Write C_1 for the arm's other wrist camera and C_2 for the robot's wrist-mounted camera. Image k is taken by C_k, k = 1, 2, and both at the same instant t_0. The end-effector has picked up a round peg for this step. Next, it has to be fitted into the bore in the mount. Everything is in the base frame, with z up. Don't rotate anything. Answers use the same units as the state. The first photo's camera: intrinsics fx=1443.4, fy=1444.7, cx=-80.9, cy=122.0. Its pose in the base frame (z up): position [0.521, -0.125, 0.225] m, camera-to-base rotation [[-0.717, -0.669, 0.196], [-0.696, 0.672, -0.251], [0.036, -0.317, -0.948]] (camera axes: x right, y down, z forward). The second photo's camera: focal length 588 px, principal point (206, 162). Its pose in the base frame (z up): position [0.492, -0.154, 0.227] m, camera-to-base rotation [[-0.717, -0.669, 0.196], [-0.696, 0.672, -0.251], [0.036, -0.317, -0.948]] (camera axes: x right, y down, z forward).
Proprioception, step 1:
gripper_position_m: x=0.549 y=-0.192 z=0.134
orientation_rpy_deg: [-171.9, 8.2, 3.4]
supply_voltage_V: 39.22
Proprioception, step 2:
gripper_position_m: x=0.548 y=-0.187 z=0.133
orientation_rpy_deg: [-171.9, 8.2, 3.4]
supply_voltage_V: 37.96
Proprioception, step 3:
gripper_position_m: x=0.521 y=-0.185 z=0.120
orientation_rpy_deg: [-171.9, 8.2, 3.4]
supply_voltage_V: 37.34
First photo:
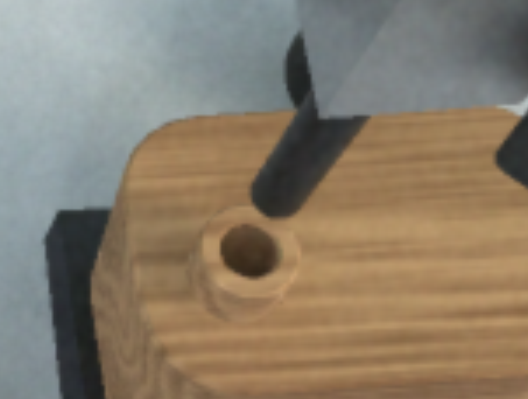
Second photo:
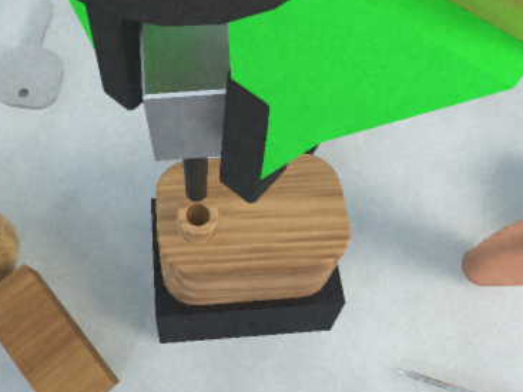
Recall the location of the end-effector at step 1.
x=0.549 y=-0.192 z=0.134

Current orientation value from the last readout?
[-171.9, 8.2, 3.4]

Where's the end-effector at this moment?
x=0.521 y=-0.185 z=0.120

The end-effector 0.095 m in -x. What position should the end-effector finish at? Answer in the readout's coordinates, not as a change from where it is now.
x=0.426 y=-0.185 z=0.120
